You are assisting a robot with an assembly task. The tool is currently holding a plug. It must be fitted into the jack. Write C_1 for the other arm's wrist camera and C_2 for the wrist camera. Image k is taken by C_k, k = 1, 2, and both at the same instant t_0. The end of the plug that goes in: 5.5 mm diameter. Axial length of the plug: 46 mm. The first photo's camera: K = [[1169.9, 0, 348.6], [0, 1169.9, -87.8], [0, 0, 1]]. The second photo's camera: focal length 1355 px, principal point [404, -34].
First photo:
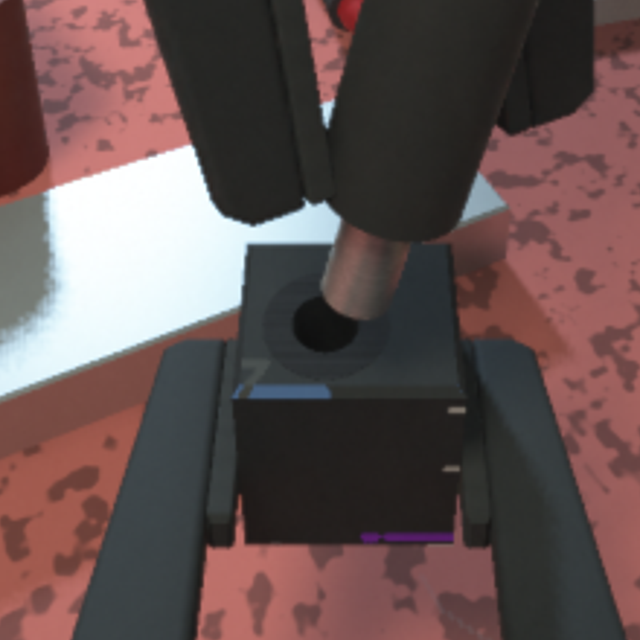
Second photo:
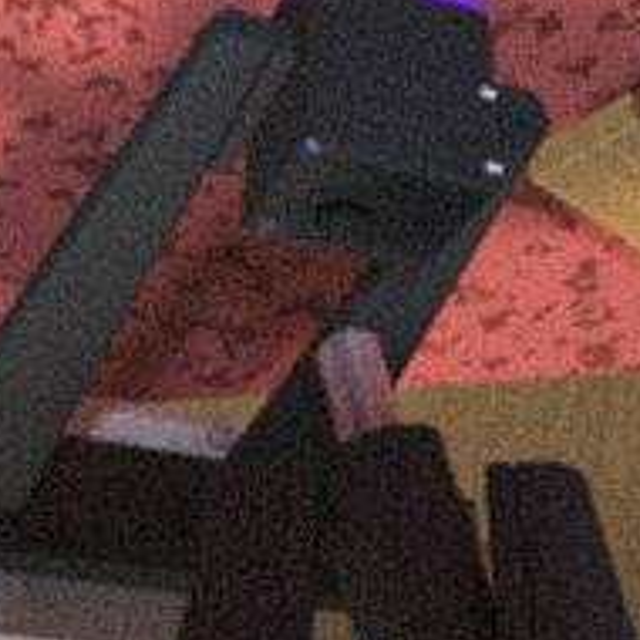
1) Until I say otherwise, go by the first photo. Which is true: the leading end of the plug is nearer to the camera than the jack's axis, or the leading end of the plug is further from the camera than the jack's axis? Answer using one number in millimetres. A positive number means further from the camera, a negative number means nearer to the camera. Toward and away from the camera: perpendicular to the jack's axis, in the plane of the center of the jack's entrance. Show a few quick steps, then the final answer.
The first photo: leading end at [354, 299], jack at [325, 323]
The second photo: leading end at [344, 340], jack at [343, 216]
Let g be the gap along the axis, d the offset away from the first photo's camera, and s the offset to the right in the first photo
s ≈ 2.3 mm
In the first photo it looks 1.7 mm out along the axis: 0.61 g + 0.79 d - 0.01 s = 1.7
In the second photo it looks 10.9 mm out along the axis: 0.85 g - 0.49 d + 0.19 s = 10.9
Solving: g = 9.4 mm, d = -5.1 mm
Final answer: -5.1

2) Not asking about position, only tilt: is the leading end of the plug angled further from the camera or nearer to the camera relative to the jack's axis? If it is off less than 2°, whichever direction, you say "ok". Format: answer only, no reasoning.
nearer

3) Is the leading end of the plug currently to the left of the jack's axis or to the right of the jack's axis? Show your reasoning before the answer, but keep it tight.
Leading end at [354, 299], jack at [325, 323]
Gap along the axis ≈ 9.4 mm
Pushed straight in, it lands at [353, 375]
Its miss has a component of 27.6 px to the right
Scale that way ≈ 12.07 px/mm
Offset = 27.6 / 12.07 = 2.3 mm
Final answer: right
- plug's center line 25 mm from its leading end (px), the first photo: [440, 27]
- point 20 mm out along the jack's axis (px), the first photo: [322, 152]
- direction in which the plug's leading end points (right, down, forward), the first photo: [-0.23, 0.88, 0.42]
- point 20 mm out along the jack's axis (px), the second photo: [340, 431]
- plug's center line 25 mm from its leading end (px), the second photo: [427, 627]
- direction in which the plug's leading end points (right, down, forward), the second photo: [-0.28, -0.70, 0.66]
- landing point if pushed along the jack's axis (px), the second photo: [345, 247]

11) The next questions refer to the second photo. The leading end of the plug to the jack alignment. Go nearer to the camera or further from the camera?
nearer

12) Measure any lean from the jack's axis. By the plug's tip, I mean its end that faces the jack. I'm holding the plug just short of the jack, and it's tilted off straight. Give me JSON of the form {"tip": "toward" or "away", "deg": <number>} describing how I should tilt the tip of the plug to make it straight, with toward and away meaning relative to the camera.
{"tip": "toward", "deg": 2}
